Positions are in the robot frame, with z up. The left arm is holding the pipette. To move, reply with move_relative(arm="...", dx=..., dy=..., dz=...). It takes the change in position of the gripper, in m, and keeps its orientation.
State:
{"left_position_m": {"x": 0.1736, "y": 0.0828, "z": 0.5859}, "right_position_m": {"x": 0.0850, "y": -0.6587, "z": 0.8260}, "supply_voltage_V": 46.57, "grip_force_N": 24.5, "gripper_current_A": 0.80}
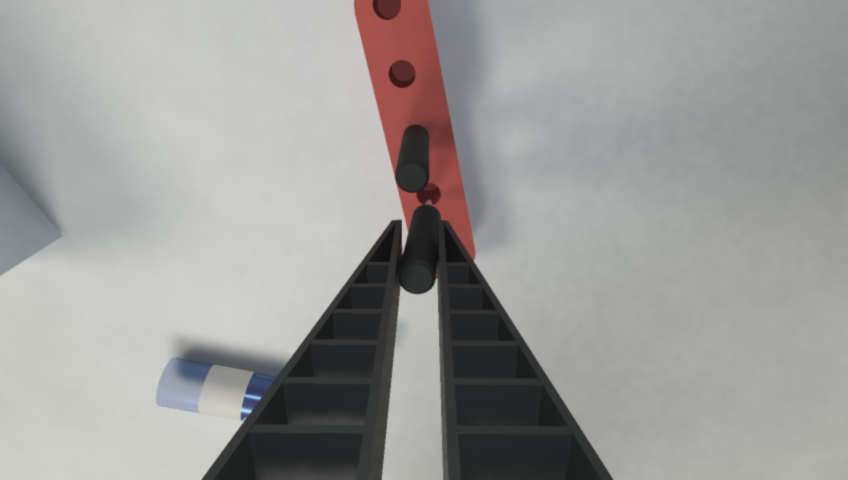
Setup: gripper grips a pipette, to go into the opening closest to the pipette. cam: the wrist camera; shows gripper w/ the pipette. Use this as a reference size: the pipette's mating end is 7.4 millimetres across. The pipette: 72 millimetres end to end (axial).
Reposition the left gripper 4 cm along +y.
move_relative(arm="left", dx=0.0000, dy=0.0400, dz=0.0000)
